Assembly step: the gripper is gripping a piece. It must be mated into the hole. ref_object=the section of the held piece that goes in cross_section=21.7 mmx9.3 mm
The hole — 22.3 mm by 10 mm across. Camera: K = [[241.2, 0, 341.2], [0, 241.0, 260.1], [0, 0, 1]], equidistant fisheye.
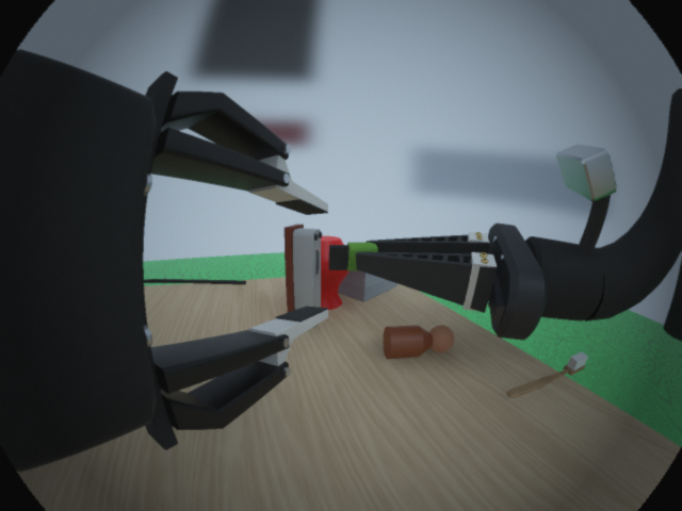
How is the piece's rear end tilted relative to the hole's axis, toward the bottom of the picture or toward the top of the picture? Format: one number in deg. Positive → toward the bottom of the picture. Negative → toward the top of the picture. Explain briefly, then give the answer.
Tip at (329, 256)
20 mm back along its center line: (352, 256)
If it were straight, that would be at (352, 258)
The difference has a component of 1.7 px toward the top of the picture
At about 1.18 px/mm, that's 1.7 / 1.18 = 1.4 mm
Its rear end leans asin(1.4 / 20) = 4° that way, so its tip points toward the bottom of the picture
So: -4
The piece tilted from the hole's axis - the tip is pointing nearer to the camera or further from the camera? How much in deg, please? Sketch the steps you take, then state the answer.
If it were straight, the piece would be seen about 77° from end-on
It's seen about 94° from end-on
Its rear end leans 94 - 77 = 17° further from the camera, so its tip points nearer to the camera
So: nearer, 17°
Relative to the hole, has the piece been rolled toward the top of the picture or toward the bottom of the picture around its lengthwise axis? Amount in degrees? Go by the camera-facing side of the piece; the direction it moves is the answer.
down, 16°
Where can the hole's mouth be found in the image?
(317, 262)
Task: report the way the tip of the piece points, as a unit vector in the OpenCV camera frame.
[-0.99, 0.00, -0.13]
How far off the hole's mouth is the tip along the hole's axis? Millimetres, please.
10.8 mm
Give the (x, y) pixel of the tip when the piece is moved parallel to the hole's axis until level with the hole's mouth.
(316, 255)
